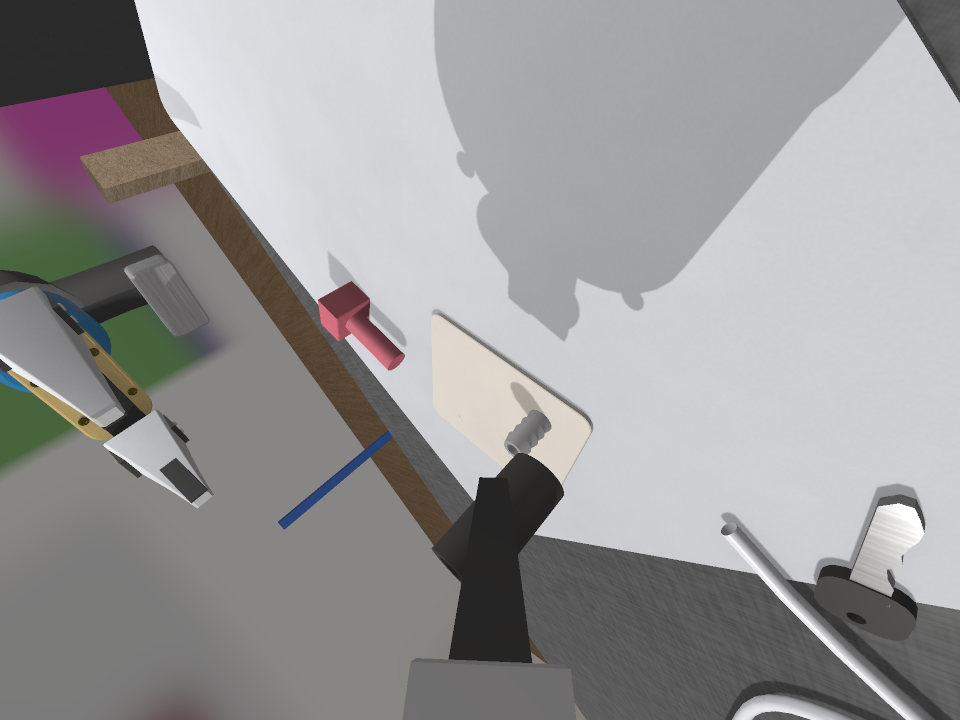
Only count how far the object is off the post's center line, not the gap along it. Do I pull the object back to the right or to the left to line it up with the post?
left
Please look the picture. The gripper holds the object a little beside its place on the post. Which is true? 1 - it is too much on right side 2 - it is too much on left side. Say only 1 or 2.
1
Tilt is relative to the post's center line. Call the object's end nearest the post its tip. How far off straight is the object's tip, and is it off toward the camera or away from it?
6°, toward the camera
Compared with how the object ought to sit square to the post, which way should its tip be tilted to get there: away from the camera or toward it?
Away from the camera
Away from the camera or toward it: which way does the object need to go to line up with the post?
away
